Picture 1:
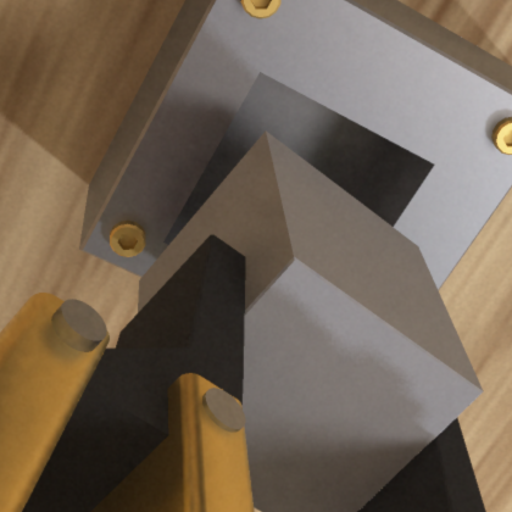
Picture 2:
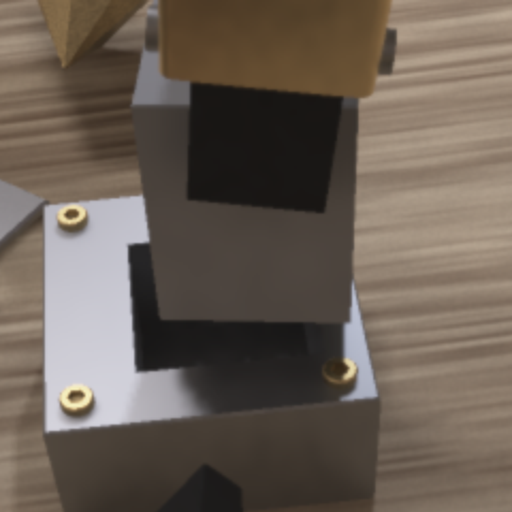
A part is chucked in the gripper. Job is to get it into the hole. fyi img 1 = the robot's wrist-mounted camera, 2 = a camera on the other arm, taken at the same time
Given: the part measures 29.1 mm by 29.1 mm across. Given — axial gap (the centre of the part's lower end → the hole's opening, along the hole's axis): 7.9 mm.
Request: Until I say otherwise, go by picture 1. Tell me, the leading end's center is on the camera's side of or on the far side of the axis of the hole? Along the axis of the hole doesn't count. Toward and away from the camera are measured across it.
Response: Far side

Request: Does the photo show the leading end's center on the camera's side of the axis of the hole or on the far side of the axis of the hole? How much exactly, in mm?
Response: 4.9 mm to the far side

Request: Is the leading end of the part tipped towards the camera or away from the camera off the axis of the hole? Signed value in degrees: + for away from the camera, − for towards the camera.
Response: 0

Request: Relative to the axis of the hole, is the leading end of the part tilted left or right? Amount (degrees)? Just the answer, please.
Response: 0 deg

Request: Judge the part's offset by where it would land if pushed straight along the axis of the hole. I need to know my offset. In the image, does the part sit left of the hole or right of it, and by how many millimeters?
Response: Left of it, 4.6 mm

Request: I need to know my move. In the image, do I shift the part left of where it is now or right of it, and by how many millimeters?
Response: Right of it, 4.6 mm

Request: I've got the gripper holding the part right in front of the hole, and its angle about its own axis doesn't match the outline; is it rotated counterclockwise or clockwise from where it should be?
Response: It's rotated 10° clockwise from where it should be.
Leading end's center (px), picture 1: x=279, y=262
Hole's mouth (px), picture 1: x=298, y=203
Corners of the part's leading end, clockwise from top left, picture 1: x=265, y=129, x=418, y=245, x=290, y=379, x=139, y=279
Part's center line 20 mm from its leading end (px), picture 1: x=292, y=332
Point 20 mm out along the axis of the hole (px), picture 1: x=313, y=264
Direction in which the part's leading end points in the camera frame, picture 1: [-0.08, -0.49, 0.87]
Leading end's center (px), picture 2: x=261, y=256
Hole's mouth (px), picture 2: x=221, y=296
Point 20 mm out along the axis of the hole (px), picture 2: x=214, y=200
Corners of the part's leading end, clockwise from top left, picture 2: x=180, y=195, x=355, y=197, x=350, y=324, x=160, y=320
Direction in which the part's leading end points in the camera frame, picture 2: [0.06, 0.59, 0.81]
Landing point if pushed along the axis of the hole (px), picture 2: x=262, y=293
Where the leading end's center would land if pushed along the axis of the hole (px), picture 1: x=274, y=238

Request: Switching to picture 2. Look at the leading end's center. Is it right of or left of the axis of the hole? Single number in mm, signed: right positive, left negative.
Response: 6.7

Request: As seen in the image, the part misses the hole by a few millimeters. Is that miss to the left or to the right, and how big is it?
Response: To the right, 6.7 mm
